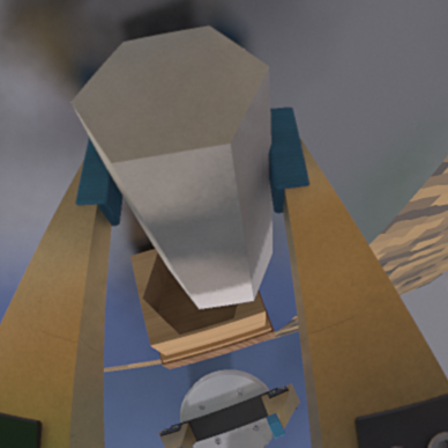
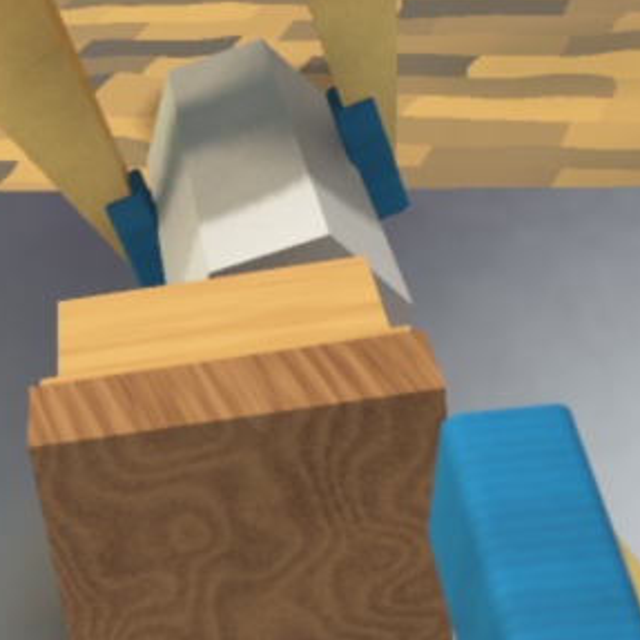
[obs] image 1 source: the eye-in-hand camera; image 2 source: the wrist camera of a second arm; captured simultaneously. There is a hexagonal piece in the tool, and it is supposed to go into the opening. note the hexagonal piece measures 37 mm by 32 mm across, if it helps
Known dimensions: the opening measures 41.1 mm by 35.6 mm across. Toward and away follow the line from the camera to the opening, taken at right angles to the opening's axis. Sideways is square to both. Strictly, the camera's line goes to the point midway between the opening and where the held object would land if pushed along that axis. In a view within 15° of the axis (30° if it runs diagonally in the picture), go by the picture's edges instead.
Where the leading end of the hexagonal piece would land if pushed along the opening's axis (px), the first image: (223, 273)

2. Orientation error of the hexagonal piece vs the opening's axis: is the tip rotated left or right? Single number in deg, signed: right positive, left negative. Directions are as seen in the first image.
1
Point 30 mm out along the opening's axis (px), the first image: (178, 252)

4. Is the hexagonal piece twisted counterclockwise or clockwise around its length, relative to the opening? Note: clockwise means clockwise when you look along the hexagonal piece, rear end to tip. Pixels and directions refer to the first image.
Clockwise

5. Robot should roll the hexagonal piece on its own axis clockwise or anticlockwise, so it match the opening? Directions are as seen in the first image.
anticlockwise
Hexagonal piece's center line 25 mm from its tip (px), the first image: (210, 231)
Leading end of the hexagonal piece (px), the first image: (220, 262)
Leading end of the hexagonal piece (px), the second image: (295, 342)
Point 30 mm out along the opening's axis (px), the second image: (209, 297)
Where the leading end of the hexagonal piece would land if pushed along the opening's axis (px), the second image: (305, 383)
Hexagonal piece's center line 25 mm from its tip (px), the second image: (275, 268)
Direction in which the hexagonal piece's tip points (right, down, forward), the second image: [0.03, 0.60, -0.80]
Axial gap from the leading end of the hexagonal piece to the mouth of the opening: 12.0 mm
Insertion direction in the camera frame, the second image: [0.01, 0.61, -0.80]
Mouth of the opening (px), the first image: (193, 283)
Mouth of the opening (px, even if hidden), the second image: (224, 393)

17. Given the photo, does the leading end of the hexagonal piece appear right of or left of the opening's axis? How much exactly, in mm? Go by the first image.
12.0 mm right

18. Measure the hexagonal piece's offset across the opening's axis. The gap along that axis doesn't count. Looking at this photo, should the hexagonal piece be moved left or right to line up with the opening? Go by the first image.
It should be moved left.

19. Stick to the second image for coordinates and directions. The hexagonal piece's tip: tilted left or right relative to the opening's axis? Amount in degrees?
1° right
